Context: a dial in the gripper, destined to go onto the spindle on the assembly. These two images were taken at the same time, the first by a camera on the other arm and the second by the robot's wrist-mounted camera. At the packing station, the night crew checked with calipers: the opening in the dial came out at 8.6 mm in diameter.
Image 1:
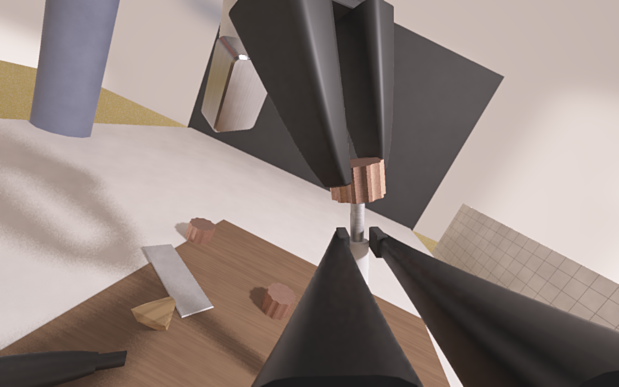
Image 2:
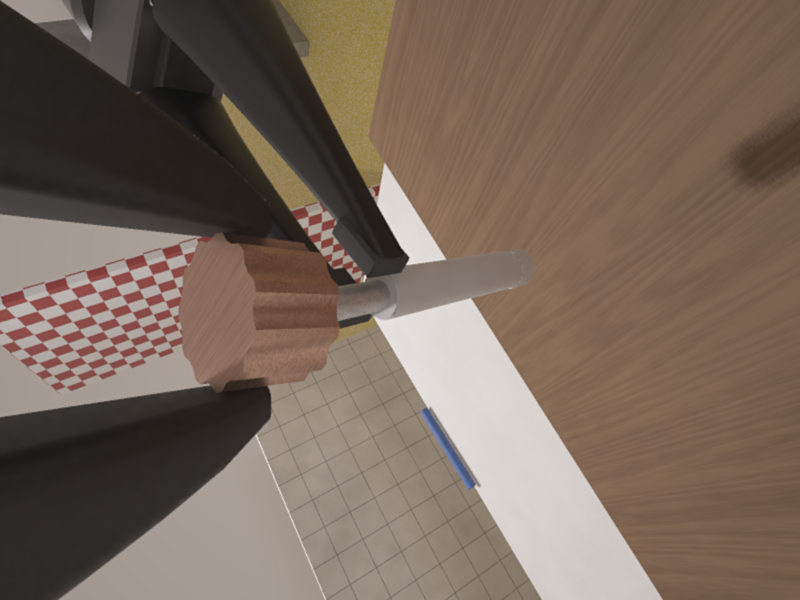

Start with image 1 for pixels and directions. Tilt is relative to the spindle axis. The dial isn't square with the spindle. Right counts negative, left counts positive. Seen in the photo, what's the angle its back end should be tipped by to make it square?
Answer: -6°
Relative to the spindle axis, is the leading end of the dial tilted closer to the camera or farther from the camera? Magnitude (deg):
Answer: 8° farther
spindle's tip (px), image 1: (357, 202)
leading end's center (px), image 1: (357, 195)
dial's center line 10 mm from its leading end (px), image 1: (356, 178)
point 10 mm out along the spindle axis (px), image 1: (357, 186)
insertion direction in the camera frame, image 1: [0.01, 0.99, 0.16]
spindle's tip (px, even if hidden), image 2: (311, 308)
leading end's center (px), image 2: (294, 311)
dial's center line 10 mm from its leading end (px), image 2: (255, 312)
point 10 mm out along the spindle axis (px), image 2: (275, 316)
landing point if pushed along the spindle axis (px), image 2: (311, 308)
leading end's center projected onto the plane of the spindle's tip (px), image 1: (357, 202)
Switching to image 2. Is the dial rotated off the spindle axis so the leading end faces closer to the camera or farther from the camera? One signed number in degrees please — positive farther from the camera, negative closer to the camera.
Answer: 2
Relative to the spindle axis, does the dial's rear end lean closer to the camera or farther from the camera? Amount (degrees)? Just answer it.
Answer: 2° closer
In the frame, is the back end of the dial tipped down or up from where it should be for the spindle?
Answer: up
